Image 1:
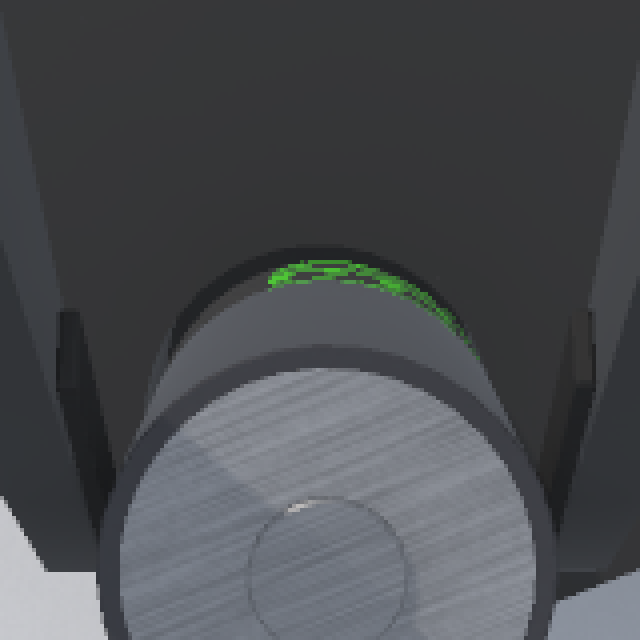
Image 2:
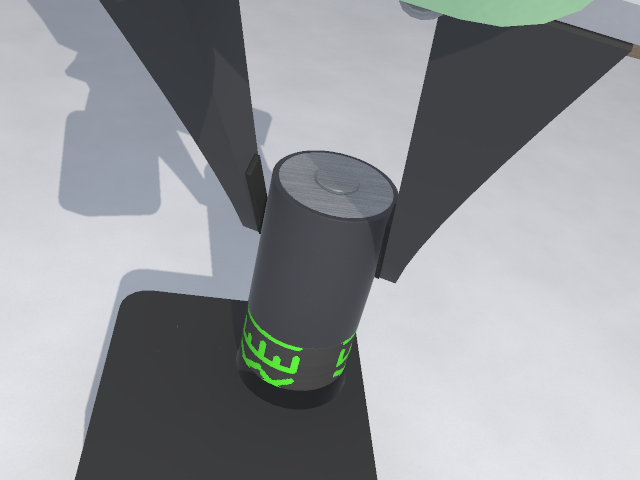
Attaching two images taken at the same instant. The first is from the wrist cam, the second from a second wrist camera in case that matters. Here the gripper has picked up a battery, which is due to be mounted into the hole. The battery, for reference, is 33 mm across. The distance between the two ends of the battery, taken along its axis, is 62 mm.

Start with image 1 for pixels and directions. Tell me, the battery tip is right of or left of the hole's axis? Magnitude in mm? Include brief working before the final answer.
Tip at x=324, y=430, hole at x=318, y=418
Gap along the axis ≈ 6.5 mm
Pushed straight in, it lands at x=324, y=419
Its miss has a component of 6.3 px right
Scale that way ≈ 9.97 px/mm
Offset = 6.3 / 9.97 = 0.6 mm
=> 0.6 mm right
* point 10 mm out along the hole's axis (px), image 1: x=318, y=435
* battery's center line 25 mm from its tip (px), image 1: x=325, y=478
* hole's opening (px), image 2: x=291, y=364
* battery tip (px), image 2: x=293, y=349
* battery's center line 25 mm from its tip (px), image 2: x=309, y=288
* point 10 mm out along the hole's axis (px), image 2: x=297, y=342
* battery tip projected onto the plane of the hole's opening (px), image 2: x=289, y=363

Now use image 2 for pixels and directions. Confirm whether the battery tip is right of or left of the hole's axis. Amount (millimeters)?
0.6 mm left

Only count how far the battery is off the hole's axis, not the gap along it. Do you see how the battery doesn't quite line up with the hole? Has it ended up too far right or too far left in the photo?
It's ended up too far left.
